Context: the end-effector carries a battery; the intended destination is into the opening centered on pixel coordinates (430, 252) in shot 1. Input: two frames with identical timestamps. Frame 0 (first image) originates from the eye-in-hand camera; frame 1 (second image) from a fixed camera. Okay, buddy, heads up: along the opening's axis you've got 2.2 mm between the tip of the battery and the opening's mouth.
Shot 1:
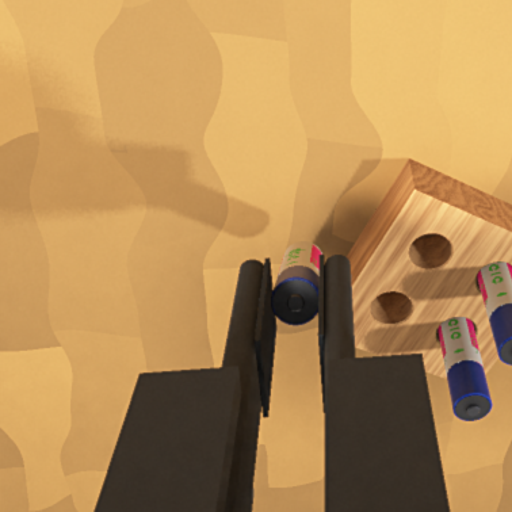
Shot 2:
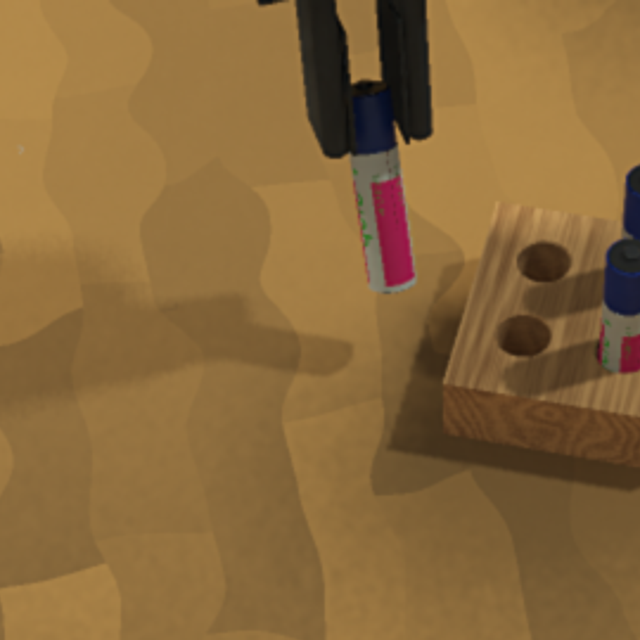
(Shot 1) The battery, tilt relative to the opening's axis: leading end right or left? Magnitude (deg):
2 degrees left
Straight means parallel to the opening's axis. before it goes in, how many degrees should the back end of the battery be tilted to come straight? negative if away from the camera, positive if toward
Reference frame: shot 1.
-25°
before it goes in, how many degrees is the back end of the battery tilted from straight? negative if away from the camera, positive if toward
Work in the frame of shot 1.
+25°
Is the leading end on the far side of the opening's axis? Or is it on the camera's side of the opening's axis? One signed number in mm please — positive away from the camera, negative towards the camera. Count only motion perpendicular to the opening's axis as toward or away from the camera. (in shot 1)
-2.7
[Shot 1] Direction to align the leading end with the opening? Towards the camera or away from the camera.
Away
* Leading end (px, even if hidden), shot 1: (303, 260)
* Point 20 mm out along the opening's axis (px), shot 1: (439, 299)
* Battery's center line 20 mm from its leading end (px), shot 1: (300, 276)
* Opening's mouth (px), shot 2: (543, 261)
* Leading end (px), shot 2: (392, 284)
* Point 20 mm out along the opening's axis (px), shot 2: (546, 195)
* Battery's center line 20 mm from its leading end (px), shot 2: (380, 197)
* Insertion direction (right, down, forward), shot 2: [0.01, 0.54, 0.84]
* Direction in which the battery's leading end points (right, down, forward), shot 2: [0.13, 0.84, 0.54]
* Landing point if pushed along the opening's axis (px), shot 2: (393, 291)
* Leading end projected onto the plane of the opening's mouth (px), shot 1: (303, 255)
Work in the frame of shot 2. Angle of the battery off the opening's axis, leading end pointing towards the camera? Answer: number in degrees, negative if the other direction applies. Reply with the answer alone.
24
